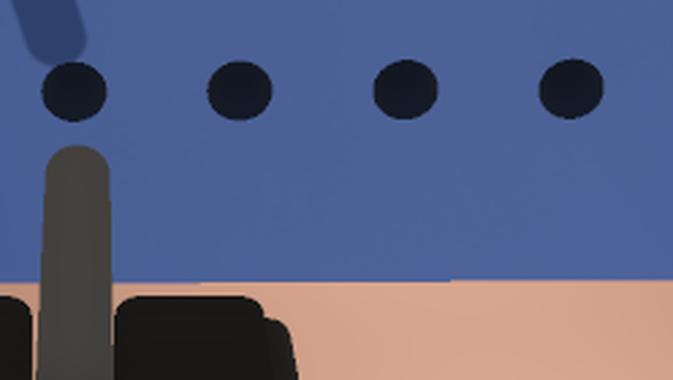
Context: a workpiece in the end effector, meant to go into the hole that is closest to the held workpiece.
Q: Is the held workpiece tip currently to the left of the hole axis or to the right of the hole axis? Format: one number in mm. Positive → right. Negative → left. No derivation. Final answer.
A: 0.3
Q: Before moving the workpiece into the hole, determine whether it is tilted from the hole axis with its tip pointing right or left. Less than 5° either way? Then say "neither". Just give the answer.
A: neither
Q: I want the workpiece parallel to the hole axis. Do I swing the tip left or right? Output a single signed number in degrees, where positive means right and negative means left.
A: 0
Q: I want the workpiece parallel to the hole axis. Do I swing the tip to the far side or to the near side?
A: near side
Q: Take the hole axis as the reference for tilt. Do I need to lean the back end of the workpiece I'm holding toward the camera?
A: No.
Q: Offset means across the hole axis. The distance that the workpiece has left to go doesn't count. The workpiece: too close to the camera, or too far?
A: Too close
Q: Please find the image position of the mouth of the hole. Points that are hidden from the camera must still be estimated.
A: x=74, y=91
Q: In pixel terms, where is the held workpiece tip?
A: x=77, y=173
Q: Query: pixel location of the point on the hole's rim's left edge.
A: x=41, y=91
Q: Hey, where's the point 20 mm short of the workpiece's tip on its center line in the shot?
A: x=76, y=260
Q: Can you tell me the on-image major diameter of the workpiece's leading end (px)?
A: 49
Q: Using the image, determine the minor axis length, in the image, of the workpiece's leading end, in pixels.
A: 46
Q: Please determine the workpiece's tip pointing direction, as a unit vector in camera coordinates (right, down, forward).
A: [0.01, -0.26, 0.97]
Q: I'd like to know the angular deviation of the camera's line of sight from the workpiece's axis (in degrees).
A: 19
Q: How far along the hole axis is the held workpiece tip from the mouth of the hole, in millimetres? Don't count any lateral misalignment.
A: 18.1 mm
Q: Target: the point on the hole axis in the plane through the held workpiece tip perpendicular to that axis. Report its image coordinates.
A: x=73, y=182
